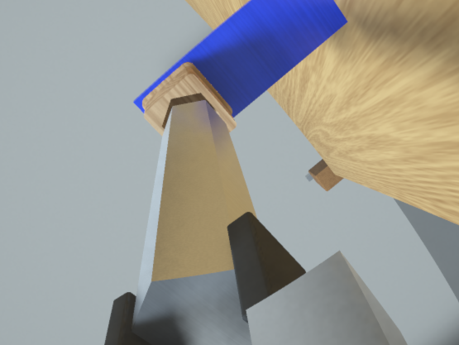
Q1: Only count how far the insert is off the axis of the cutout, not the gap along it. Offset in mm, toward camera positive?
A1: 1 mm
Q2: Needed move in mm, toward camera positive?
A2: -1 mm
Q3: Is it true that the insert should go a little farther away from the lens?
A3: Yes
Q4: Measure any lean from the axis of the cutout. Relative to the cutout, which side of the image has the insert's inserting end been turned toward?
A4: Right
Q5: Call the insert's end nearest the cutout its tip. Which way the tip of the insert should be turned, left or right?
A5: It should be turned to the left.
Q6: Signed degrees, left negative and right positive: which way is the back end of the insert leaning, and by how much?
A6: -3°
